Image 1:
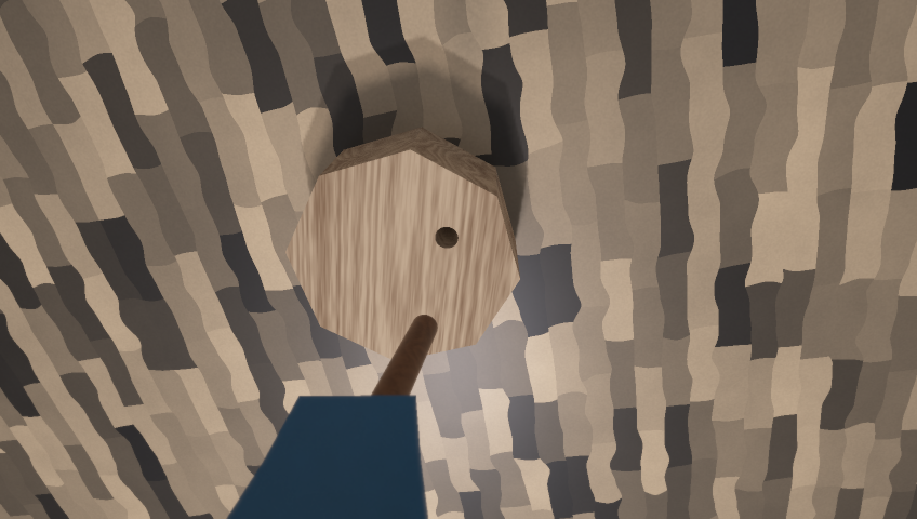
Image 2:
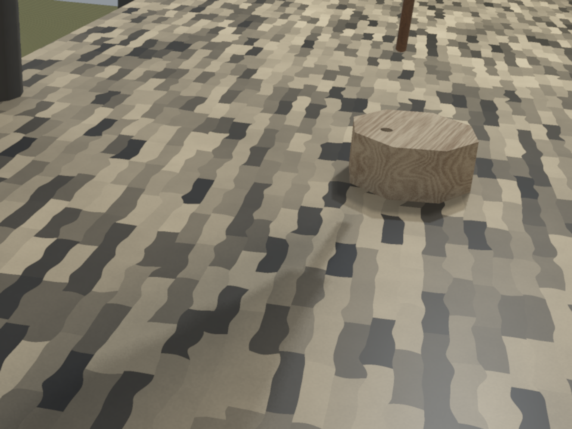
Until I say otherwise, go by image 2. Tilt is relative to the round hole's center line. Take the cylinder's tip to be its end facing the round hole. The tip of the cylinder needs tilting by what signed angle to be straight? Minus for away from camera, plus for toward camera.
+12°
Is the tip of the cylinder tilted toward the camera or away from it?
away
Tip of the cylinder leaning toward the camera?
No
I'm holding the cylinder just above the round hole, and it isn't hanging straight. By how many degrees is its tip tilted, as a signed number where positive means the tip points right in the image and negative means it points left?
-2°
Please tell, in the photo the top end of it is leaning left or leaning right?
right
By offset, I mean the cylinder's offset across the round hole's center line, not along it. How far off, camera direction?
2 mm too far from the camera.
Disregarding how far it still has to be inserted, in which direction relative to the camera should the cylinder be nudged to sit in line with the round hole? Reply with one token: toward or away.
toward
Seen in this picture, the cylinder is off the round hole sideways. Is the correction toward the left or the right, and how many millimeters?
Toward the left, 2 mm
